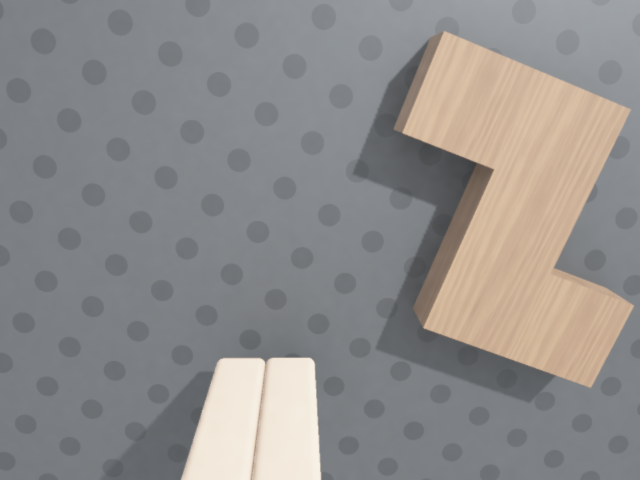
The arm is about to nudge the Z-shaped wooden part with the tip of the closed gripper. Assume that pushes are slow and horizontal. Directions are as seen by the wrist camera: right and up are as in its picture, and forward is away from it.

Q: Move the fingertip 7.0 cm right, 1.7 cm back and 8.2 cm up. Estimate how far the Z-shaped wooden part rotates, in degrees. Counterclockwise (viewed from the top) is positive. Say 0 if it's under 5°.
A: -32
